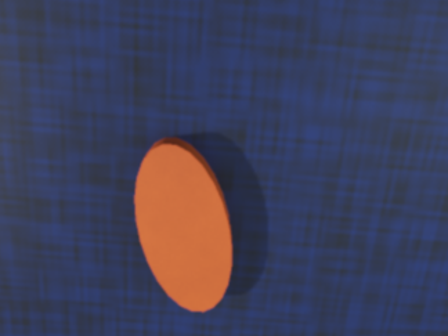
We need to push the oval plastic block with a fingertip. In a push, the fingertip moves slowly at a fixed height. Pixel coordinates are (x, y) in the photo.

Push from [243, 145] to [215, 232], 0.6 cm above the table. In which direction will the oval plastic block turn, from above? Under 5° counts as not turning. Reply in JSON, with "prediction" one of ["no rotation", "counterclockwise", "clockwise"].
{"prediction": "clockwise"}
